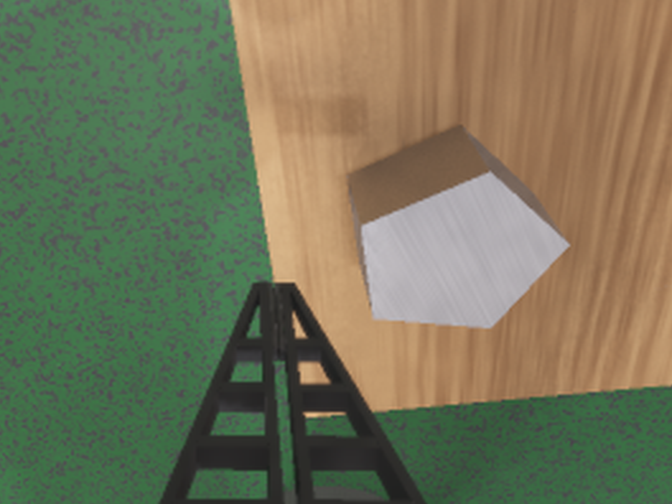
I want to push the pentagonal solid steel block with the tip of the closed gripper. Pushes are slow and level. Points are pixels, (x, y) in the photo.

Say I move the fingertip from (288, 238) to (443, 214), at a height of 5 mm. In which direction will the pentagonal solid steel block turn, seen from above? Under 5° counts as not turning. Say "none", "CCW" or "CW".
none
